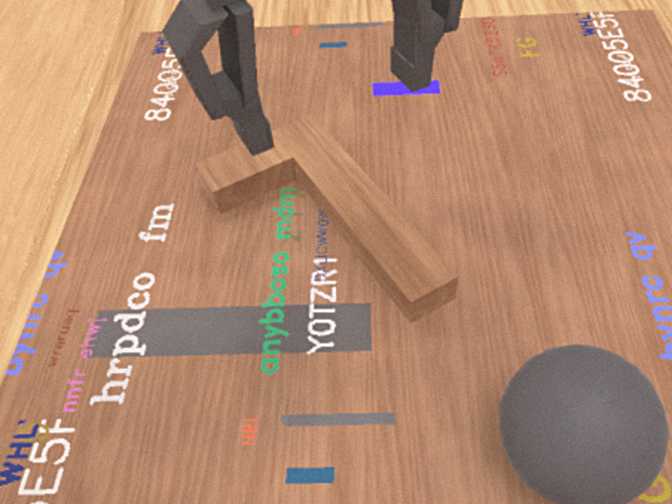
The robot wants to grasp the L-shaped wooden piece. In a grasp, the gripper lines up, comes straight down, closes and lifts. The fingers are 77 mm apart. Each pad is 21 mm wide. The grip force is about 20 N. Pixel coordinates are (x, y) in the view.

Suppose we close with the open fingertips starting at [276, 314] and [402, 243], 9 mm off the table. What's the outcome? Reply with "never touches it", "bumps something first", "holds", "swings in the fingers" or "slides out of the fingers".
bumps something first
